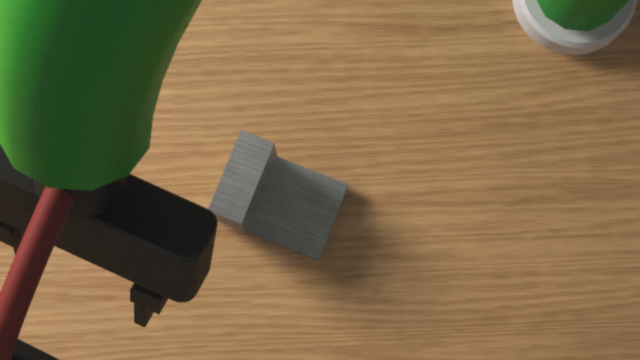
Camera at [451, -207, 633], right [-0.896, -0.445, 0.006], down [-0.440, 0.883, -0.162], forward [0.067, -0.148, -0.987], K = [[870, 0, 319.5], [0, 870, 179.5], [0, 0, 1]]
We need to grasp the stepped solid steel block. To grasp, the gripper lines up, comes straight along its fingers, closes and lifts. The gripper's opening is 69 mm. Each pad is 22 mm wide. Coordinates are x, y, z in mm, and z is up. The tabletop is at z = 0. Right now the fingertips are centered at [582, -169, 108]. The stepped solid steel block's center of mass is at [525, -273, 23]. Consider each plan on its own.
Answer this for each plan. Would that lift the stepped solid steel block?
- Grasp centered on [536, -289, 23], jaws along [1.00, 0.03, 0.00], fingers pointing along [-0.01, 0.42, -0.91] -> Yes
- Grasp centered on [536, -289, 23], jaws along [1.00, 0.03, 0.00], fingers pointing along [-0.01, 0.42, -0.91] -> Yes
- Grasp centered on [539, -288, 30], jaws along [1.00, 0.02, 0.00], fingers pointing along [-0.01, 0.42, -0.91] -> Yes
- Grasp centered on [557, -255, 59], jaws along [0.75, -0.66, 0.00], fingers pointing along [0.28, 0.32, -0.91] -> No
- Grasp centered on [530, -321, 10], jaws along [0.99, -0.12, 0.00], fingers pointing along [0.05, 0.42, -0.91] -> No
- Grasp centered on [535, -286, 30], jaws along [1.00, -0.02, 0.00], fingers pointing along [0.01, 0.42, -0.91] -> Yes
